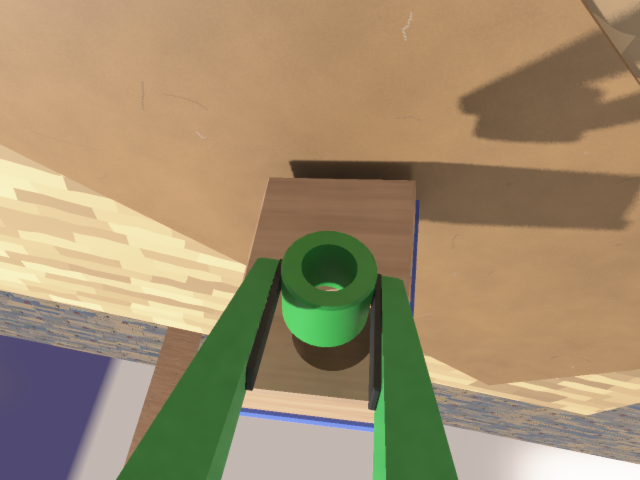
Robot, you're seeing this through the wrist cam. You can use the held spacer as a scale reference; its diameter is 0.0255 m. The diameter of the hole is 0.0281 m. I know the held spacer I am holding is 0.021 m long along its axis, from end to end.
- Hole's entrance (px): (334, 328)
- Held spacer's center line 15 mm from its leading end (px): (328, 279)
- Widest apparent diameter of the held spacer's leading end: 86 px
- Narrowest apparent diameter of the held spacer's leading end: 75 px
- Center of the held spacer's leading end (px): (325, 307)
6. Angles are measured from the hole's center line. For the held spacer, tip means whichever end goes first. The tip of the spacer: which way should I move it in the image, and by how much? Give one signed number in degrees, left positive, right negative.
-12°
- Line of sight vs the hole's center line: 23°
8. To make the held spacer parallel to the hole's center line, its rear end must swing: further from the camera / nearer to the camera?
Nearer
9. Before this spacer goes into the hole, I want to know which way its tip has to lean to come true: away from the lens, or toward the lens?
Away from the lens
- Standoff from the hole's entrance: 0.017 m
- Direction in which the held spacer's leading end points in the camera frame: [-0.04, 0.61, 0.79]
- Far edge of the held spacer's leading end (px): (312, 272)
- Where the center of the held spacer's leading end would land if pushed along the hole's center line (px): (332, 328)
